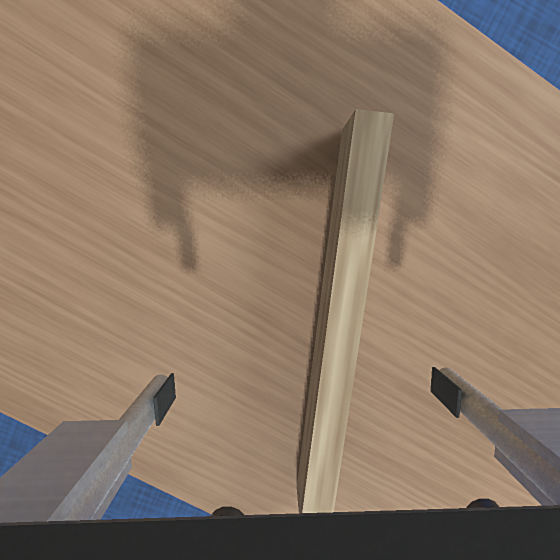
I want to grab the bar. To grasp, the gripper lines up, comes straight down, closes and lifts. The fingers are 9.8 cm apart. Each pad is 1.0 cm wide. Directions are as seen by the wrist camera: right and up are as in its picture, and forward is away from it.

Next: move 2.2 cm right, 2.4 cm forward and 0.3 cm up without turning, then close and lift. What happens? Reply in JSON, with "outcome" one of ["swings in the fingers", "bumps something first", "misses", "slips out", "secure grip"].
{"outcome": "misses"}

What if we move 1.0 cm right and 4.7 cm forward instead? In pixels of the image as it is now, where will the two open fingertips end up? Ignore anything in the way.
(224, 354) and (404, 350)
